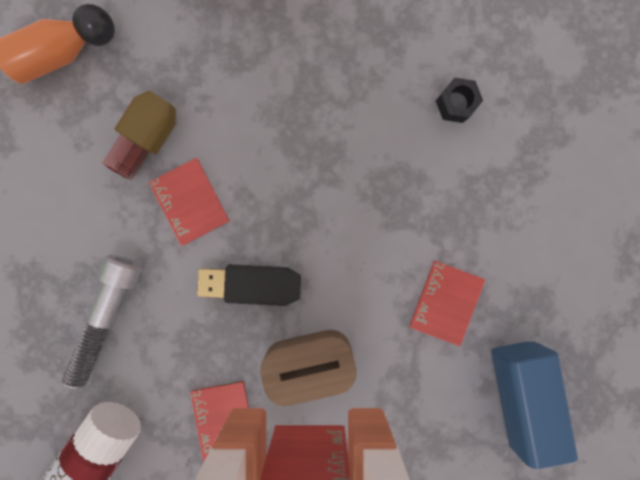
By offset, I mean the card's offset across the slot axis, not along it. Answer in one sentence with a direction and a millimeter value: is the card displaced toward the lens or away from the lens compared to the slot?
It is displaced 10.3 mm away from the lens.
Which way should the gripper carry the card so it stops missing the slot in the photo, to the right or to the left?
It should carry it to the left.
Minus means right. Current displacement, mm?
-1.5 mm
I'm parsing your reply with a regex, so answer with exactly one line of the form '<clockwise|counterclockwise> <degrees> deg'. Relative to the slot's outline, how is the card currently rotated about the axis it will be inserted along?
clockwise 13 deg
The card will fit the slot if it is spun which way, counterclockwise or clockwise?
counterclockwise
